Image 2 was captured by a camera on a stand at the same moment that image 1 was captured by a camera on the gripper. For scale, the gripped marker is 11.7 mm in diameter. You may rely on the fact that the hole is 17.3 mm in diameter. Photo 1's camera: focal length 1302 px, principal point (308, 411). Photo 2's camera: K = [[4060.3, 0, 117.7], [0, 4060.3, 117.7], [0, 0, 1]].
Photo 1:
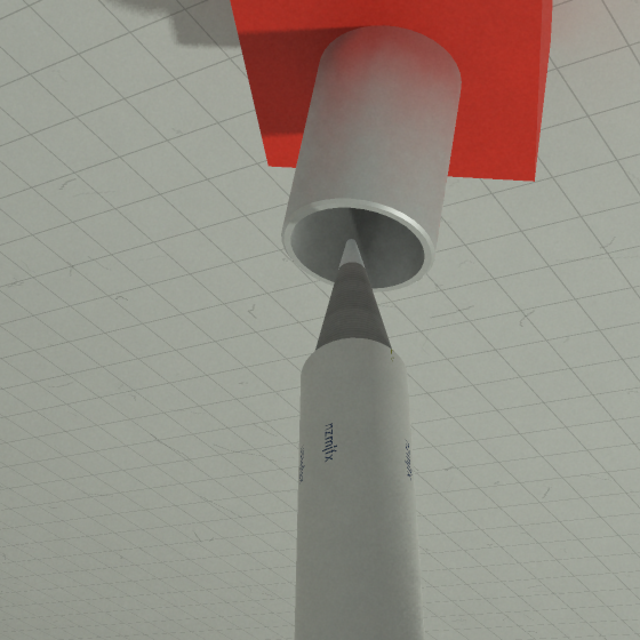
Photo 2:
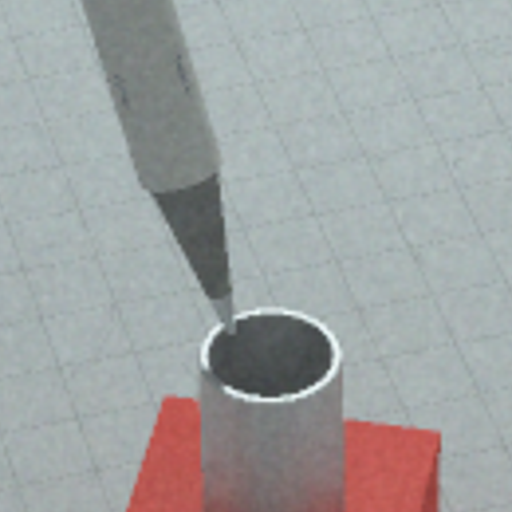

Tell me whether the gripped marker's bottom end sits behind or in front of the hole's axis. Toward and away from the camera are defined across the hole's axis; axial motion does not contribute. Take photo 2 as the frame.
Behind
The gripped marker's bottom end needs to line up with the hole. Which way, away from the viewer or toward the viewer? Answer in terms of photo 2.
Toward
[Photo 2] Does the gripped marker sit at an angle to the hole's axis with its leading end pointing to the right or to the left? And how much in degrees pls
Right, 15°
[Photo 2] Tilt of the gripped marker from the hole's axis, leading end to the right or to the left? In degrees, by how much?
Right, 15°
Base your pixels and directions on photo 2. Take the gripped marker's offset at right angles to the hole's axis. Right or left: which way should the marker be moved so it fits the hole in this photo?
right
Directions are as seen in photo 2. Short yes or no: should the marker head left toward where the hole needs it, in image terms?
No
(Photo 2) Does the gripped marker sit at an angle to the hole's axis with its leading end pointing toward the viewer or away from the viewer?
Toward
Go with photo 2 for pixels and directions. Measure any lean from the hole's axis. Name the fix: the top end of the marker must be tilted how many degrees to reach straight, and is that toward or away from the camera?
15 degrees toward the camera
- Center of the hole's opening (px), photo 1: (357, 249)
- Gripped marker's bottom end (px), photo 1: (351, 242)
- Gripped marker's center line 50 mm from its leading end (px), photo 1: (357, 553)
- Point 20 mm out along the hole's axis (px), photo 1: (331, 384)
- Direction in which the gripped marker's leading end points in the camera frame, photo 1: [0.01, -0.68, 0.73]
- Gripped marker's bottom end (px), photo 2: (232, 333)
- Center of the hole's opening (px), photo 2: (270, 354)
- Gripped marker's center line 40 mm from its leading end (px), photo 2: (150, 73)
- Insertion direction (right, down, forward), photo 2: [0.04, 0.78, 0.62]
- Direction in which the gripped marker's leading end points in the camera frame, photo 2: [0.28, 0.88, 0.37]
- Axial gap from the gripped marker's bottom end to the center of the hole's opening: 2.8 mm
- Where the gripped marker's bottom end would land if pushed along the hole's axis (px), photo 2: (232, 348)
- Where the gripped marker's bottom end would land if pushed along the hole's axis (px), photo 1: (354, 224)
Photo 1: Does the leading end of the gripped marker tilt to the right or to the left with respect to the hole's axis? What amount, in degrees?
Left, 7°
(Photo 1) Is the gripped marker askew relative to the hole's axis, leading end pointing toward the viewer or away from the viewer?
Away
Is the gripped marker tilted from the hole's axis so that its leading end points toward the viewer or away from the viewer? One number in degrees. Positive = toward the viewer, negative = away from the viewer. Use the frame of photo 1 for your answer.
-20
